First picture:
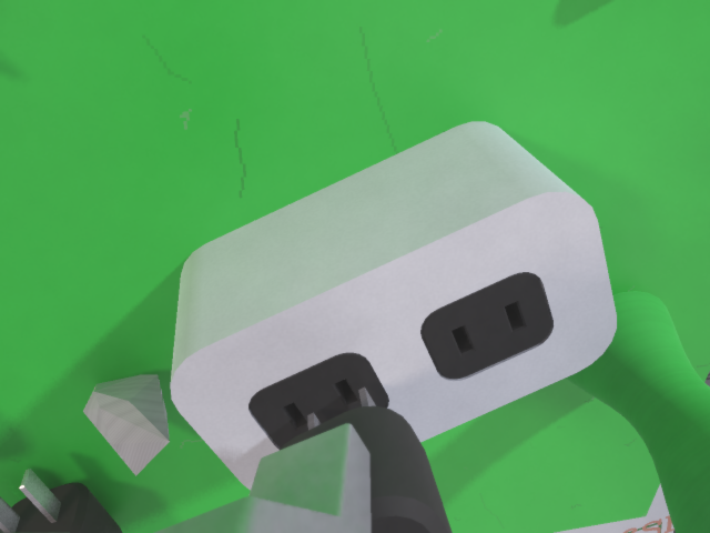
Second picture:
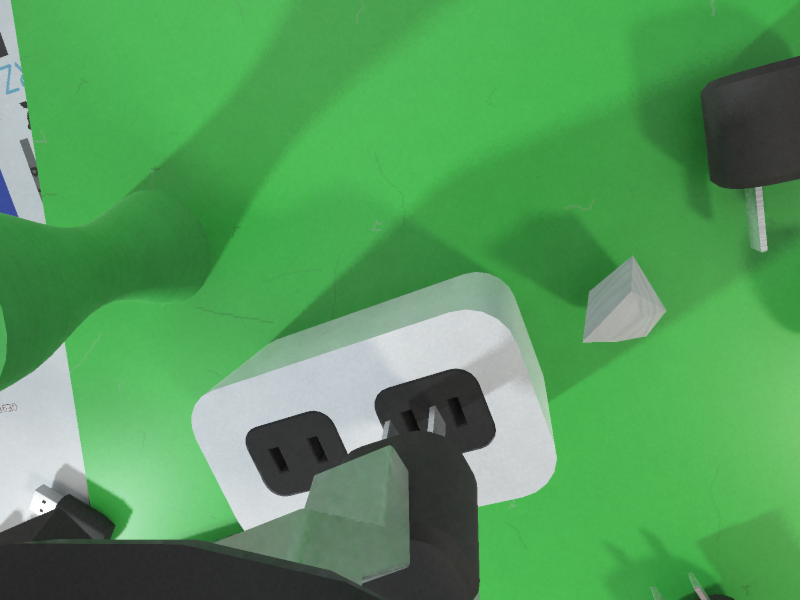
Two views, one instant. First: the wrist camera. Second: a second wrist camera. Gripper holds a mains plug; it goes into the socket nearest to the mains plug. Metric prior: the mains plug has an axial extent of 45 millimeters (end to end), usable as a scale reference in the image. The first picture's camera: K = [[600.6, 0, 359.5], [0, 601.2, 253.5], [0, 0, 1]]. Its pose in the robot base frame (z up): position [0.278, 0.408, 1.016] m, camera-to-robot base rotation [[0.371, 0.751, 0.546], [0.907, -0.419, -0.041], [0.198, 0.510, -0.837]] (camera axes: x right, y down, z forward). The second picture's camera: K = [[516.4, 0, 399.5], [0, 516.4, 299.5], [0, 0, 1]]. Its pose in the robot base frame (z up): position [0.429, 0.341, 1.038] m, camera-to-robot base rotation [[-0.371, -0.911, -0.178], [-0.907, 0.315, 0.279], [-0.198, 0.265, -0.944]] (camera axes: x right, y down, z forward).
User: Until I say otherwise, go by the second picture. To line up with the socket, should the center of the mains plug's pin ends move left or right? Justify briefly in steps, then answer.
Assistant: Tip at (415, 422), socket at (434, 418)
Gap along the axis ≈ 2.7 mm
Pushed straight in, it lands at (417, 416)
Its miss has a component of 16.5 px left
Scale that way ≈ 3.87 px/mm
Offset = 16.5 / 3.87 = 4.3 mm
=> right

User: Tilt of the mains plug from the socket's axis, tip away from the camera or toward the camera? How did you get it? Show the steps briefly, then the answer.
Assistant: If it were straight, the mains plug would be seen about 30° from end-on
It's seen about 40° from end-on
Its back end leans 40 - 30 = 10° away from the camera, so its tip points toward the camera
=> toward

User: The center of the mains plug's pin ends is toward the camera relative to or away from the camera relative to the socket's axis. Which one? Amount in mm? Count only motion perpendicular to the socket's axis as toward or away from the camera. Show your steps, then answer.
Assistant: The second picture: tip at (415, 422), socket at (434, 418)
The first picture: tip at (342, 410), socket at (320, 405)
Let g be the gap along the axis, d the offset away from the second picture's camera, and s the offset to the right in the second picture
s ≈ -4.3 mm
In the second picture it looks 2.3 mm out along the axis: 0.49 g + 0.87 d + 0.03 s = 2.3
In the first picture it looks 2.2 mm out along the axis: 0.72 g - 0.65 d - 0.25 s = 2.2
Solving: g = 2.7 mm, d = 1.3 mm
=> away, 1.3 mm

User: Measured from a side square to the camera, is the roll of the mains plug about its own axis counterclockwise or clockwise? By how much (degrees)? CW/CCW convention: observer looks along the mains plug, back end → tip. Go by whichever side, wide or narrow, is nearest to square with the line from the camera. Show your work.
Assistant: Across its tip, its midline runs from (390, 429) to (440, 413)
Square to the camera, that would run from (387, 418) to (442, 425)
So it's rolled about 32° counterclockwise
=> counterclockwise, 32°

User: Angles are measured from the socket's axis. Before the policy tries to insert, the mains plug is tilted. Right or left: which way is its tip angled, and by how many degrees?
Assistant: Left, 7 degrees

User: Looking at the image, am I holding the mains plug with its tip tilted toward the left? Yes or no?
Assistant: Yes
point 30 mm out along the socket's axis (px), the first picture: (344, 523)
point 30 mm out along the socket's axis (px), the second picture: (414, 488)
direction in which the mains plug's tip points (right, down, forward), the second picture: [0.11, -0.45, 0.89]
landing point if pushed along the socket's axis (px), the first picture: (340, 401)
